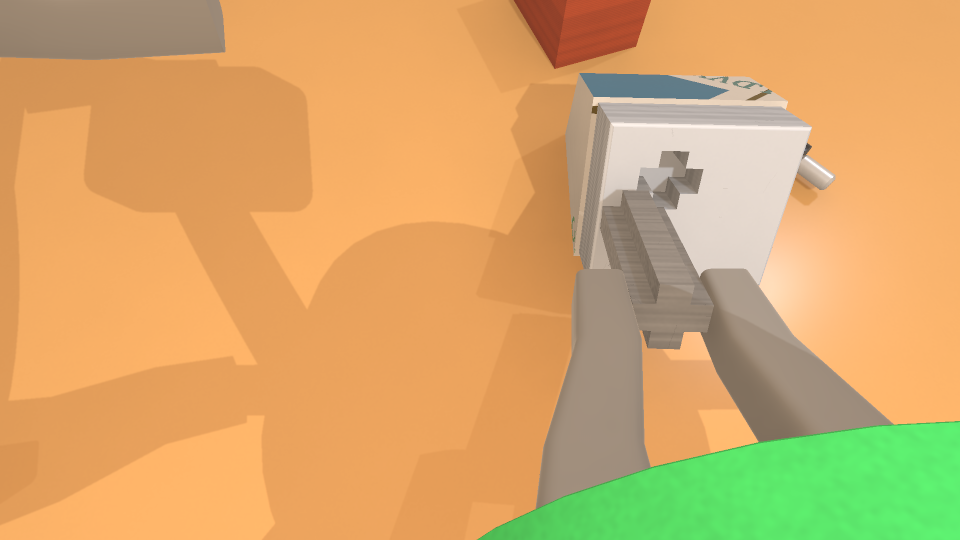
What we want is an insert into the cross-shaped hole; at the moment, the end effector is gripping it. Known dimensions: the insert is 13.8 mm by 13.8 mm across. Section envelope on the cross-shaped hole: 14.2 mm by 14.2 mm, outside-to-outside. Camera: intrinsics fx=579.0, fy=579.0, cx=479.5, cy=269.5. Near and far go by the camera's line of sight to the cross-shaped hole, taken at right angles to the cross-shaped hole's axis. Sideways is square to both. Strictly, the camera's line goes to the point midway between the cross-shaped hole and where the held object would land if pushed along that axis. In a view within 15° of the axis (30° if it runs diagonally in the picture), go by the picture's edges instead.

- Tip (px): [631, 217]
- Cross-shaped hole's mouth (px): [669, 181]
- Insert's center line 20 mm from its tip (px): [648, 262]
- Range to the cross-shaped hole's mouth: 14.0 cm
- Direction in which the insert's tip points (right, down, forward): [0.05, -0.53, 0.85]
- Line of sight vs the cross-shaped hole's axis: 29.0°
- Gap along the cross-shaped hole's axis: 2.5 mm
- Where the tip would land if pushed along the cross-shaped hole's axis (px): [629, 213]

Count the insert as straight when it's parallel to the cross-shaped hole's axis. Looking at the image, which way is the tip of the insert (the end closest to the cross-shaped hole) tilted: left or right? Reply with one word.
right

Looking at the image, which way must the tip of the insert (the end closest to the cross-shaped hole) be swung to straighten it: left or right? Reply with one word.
left

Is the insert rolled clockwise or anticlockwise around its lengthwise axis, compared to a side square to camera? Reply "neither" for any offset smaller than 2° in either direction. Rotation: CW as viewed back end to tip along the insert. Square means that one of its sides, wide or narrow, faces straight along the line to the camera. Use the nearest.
Clockwise

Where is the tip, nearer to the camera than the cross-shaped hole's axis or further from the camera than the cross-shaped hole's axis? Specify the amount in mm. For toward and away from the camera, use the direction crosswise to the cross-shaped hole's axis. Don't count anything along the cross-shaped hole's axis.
2.1 mm further

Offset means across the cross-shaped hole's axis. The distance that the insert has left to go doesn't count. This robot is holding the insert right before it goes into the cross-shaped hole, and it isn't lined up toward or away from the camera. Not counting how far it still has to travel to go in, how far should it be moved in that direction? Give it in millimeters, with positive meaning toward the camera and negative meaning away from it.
+2.1 mm

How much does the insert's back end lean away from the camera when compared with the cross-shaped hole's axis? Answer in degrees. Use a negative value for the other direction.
-1.5

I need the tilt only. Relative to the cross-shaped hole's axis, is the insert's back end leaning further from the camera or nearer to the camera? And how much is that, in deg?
1.5° nearer
